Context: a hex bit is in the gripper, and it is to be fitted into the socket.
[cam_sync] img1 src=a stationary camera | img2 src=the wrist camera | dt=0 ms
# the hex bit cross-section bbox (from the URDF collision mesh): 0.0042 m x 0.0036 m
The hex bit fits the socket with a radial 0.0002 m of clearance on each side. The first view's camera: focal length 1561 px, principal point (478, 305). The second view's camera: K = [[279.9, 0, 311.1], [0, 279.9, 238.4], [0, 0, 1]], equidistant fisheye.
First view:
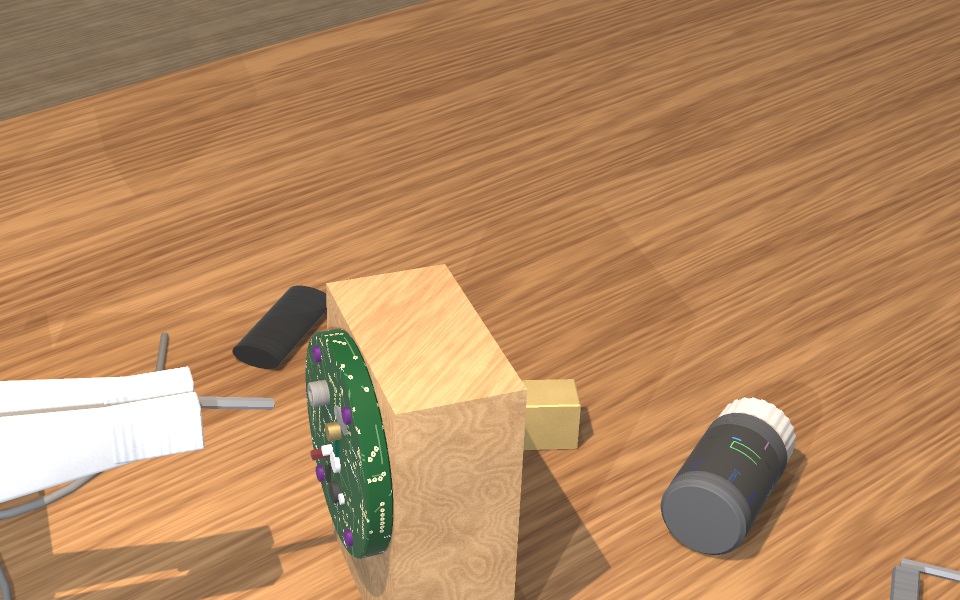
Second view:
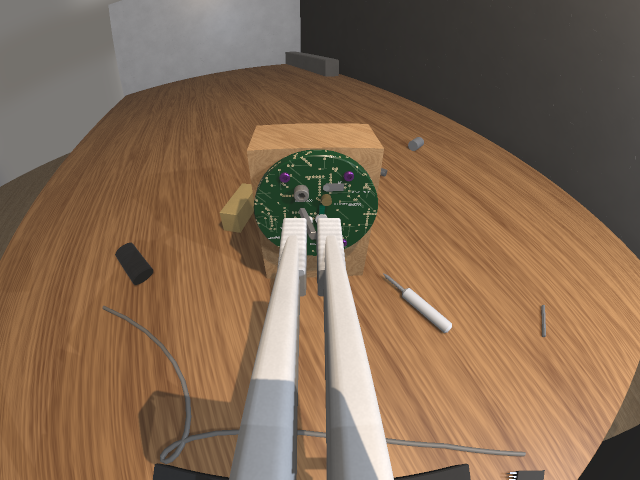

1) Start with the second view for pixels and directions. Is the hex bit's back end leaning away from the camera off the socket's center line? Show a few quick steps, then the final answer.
If it were straight, the hex bit would be seen about 37° from end-on
It's seen about 19° from end-on
Its back end leans 37 - 19 = 18° towards the camera, so its leading end points away from the camera
Answer: no

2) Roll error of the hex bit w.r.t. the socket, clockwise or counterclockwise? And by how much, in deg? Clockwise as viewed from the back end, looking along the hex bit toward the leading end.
Can't tell exactly from this view: somewhere between 23° clockwise and 9° counterclockwise. I'd look again from closer, or from another side.

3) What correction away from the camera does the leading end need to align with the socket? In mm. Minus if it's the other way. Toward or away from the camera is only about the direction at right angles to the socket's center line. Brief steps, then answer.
The second view: leading end at (302, 210), socket at (301, 196)
The first view: leading end at (272, 403), socket at (310, 395)
Let g be the gap along the axis, d the offset away from the second view's camera, and s the offset to the right in the second view
s ≈ 0.3 mm
In the second view it looks 8.0 mm out along the axis: 0.55 g + 0.83 d = 8.0
In the first view it looks 13.4 mm out along the axis: 0.98 g + 0.12 d - 0.15 s = 13.4
Solving: g = 13.6 mm, d = 0.6 mm
Answer: -0.6

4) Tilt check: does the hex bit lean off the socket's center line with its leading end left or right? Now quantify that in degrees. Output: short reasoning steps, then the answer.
Leading end at (302, 210)
30 mm back along its center line: (311, 230)
If it were straight, that would be at (303, 248)
The difference has a component of 8.0 px right
At about 2.16 px/mm, that's 8.0 / 2.16 = 3.7 mm
Its back end leans asin(3.7 / 30) = 7° that way, so its leading end points left
Answer: left, 7°

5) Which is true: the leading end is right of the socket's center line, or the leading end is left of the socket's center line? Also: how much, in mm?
right, 0.3 mm

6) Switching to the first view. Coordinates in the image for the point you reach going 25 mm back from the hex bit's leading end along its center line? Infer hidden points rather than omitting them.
(206, 402)

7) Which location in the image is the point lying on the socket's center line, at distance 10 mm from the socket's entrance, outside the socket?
(282, 400)

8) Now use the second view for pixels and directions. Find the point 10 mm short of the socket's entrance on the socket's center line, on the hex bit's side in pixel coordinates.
(301, 206)

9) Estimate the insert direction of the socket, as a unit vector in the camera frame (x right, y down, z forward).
[-0.04, -0.67, 0.74]

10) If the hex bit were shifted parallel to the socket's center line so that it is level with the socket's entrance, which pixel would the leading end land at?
(301, 197)

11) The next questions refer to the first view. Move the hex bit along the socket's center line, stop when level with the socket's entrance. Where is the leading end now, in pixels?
(310, 396)

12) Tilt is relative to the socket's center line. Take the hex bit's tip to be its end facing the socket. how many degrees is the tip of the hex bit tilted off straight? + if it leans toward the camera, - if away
-17°
